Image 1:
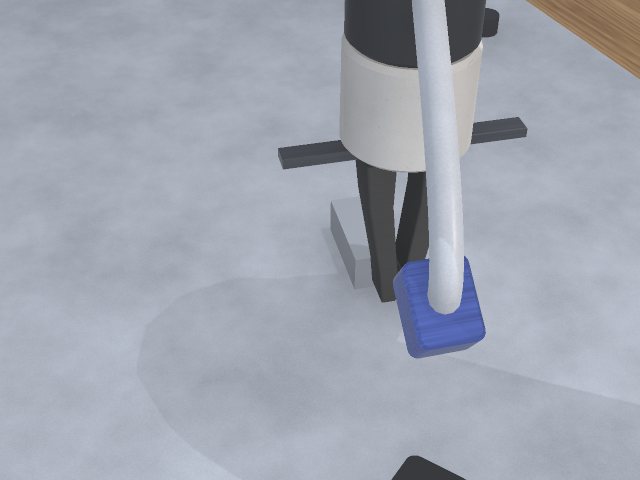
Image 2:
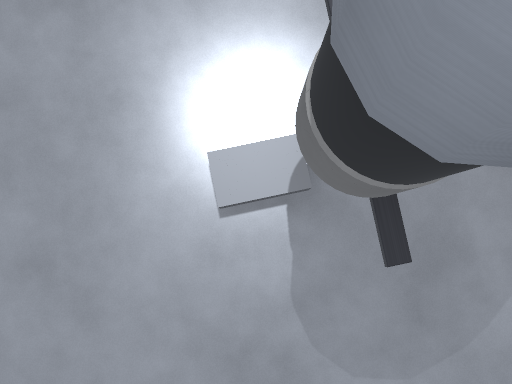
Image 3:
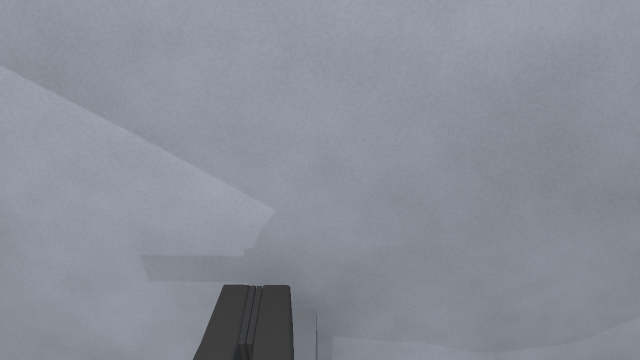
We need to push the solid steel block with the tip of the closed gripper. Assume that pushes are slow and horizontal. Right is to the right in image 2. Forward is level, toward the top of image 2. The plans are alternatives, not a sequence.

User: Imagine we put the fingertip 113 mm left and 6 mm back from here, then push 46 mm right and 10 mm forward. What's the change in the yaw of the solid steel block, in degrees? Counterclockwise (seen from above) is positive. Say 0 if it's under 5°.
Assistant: -11

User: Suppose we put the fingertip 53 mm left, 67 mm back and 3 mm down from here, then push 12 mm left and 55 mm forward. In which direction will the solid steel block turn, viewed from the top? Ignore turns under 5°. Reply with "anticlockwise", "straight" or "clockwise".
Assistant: clockwise

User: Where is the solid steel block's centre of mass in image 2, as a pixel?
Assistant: (259, 171)

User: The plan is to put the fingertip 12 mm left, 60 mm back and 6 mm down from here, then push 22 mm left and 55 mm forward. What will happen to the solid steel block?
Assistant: It slides, and turns counterclockwise by about 35° (seen from above).

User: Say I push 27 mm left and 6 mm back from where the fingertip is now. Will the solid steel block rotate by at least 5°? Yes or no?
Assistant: No

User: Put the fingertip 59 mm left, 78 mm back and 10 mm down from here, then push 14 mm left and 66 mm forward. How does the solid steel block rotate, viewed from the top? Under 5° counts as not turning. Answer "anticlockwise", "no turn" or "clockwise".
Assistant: clockwise
